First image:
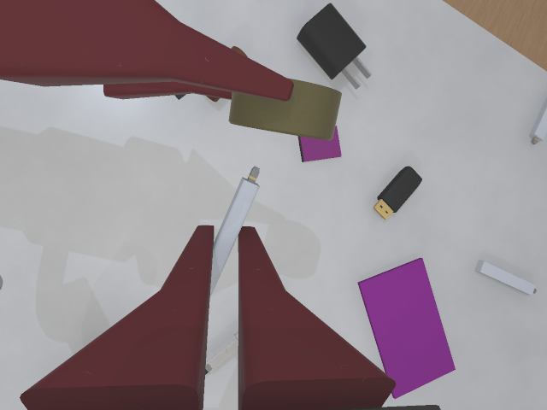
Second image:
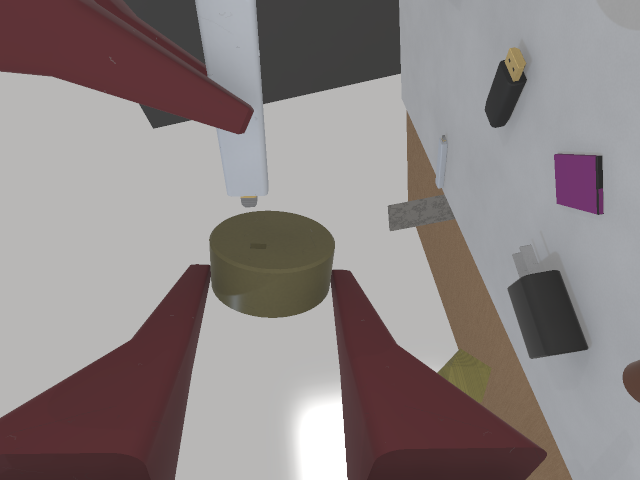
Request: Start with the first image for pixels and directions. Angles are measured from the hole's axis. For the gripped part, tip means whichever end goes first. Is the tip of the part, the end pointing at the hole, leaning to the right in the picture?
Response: Yes

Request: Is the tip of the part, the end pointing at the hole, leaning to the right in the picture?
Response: Yes

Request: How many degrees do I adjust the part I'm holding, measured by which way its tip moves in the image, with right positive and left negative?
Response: -15°

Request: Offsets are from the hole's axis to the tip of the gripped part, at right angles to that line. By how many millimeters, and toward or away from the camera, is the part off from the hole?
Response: 2.5 mm toward the camera.

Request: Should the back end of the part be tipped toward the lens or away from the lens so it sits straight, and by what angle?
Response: Away from the lens, 6°

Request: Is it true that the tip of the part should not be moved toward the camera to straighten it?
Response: No
